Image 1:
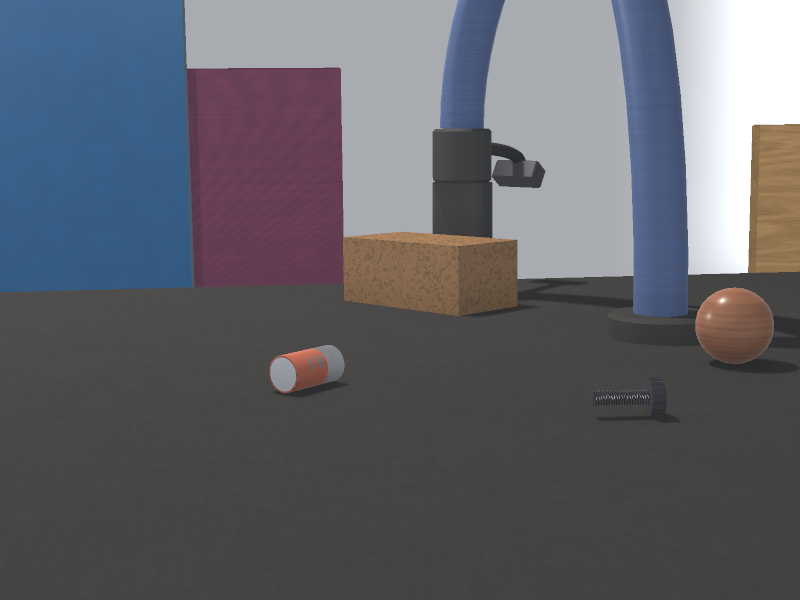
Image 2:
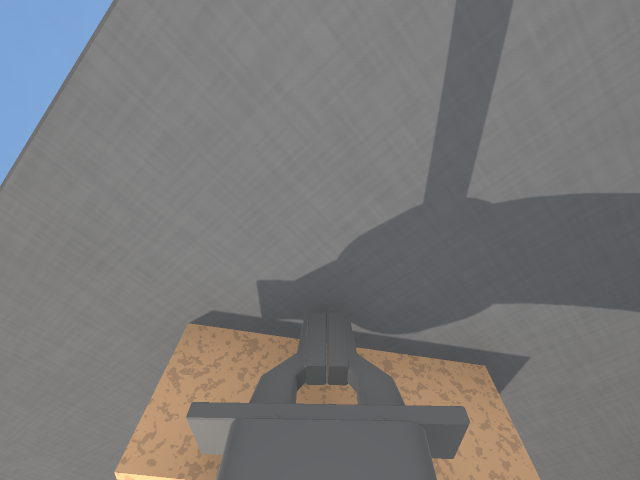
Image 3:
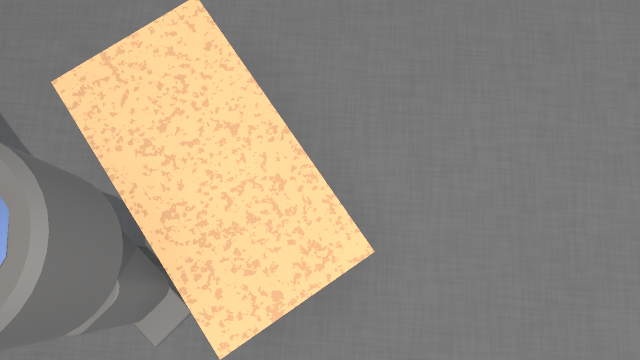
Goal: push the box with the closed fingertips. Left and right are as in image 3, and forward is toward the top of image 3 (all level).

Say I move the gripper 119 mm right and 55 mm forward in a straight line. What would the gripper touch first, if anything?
The box
